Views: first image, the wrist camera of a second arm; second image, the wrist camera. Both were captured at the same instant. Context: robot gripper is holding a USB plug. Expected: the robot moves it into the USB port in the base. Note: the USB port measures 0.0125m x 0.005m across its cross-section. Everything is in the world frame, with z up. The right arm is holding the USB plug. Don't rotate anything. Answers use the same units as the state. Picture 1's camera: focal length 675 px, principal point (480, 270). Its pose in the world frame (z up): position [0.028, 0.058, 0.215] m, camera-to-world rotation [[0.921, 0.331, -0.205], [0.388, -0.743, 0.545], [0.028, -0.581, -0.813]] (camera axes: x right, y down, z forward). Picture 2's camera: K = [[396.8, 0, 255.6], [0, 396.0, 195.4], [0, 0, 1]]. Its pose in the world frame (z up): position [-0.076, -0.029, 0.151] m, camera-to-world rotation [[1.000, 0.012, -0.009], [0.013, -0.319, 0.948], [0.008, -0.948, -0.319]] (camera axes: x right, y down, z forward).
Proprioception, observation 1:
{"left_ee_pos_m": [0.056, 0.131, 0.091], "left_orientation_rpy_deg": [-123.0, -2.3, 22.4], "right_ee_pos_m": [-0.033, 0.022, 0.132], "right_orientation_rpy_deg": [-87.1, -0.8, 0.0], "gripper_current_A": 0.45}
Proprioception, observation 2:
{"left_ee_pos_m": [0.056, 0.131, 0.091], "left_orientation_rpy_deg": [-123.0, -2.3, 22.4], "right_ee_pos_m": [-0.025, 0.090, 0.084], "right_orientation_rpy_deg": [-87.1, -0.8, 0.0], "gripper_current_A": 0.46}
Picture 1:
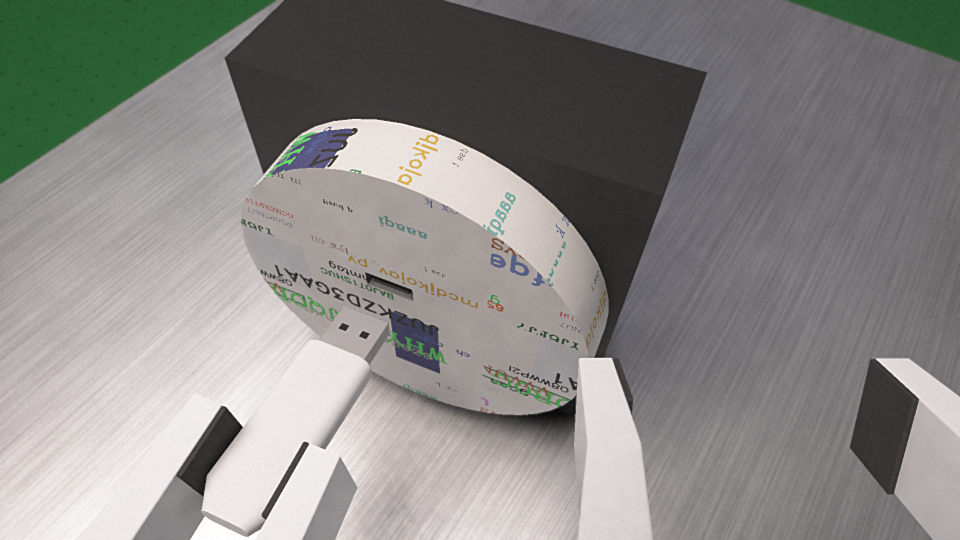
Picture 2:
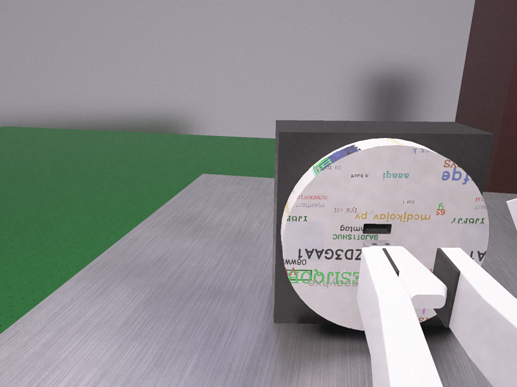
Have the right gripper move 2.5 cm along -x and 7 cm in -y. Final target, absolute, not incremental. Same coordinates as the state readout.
[-0.050, 0.020, 0.084]

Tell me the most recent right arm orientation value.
[-87.1, -0.8, 0.0]

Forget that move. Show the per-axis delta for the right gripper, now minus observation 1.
[0.008, 0.068, -0.048]

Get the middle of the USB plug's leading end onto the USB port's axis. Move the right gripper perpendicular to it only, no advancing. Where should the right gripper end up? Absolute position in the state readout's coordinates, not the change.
[-0.023, 0.090, 0.088]
